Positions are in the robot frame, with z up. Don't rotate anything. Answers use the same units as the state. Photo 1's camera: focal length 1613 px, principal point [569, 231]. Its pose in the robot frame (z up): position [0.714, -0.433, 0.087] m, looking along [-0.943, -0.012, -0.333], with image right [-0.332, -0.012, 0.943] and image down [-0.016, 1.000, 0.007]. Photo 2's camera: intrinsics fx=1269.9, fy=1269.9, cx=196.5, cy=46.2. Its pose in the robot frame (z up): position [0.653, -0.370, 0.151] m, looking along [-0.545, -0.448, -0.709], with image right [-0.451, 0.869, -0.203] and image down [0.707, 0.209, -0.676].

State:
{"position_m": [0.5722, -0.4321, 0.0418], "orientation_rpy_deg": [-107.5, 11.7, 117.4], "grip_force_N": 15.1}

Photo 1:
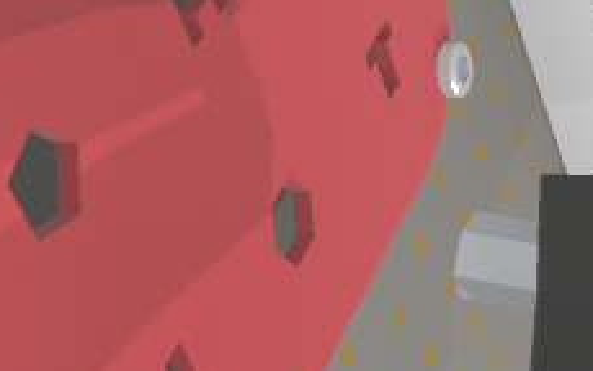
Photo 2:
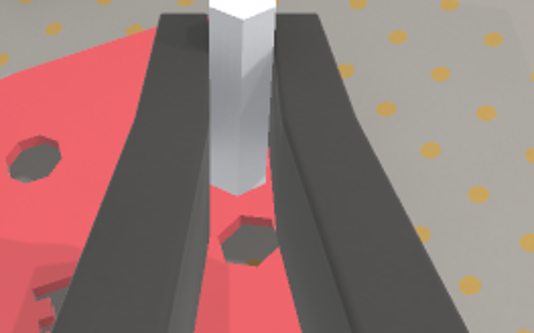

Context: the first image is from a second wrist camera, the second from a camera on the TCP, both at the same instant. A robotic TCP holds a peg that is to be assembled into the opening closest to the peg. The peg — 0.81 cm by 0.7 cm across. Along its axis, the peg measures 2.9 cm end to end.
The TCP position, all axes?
[0.5722, -0.4321, 0.0418]

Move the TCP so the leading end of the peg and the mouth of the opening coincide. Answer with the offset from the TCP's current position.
[-0.0019, -0.0030, -0.0194]
